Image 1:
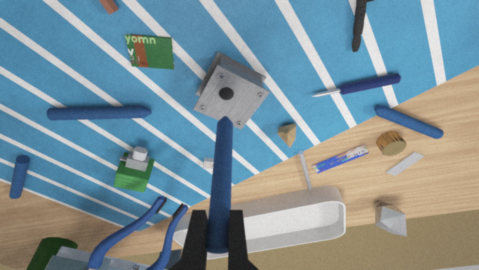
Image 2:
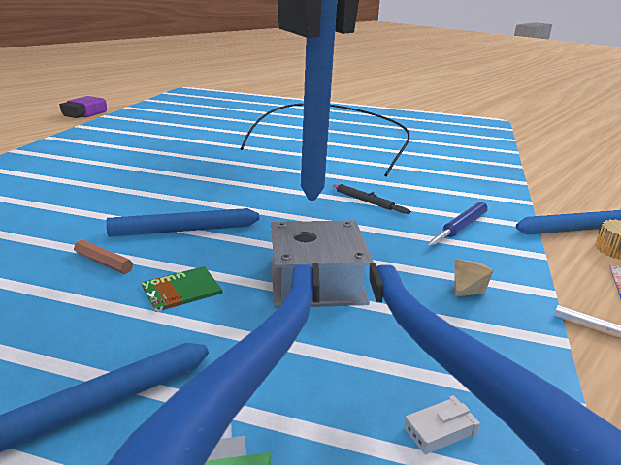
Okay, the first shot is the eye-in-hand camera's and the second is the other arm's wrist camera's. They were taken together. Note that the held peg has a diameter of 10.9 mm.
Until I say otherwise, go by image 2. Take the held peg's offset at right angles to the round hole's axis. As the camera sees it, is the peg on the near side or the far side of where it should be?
the near side
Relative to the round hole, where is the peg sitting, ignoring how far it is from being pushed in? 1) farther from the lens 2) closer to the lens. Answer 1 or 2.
2
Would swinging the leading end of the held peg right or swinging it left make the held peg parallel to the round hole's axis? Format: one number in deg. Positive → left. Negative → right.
-1
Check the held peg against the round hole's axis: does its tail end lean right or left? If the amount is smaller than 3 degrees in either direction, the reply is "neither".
neither
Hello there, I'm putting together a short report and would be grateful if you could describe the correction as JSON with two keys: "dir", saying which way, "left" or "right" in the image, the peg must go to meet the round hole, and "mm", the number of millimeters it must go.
{"dir": "left", "mm": 2}
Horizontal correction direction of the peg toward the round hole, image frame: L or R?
L
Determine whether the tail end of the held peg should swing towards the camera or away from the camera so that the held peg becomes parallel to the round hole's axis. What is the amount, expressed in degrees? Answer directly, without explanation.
Away, 5 degrees
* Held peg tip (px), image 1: [225, 118]
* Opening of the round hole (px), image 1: [226, 93]
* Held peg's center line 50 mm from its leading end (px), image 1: [221, 180]
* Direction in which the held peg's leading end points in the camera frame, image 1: [0.01, -0.74, 0.68]
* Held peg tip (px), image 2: [311, 198]
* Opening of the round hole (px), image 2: [305, 236]
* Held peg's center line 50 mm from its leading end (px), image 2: [317, 89]
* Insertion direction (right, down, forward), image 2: [-0.04, 0.89, 0.46]
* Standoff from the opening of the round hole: 22 mm
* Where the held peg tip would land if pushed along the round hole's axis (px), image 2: [310, 241]
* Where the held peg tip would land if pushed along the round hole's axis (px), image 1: [225, 99]
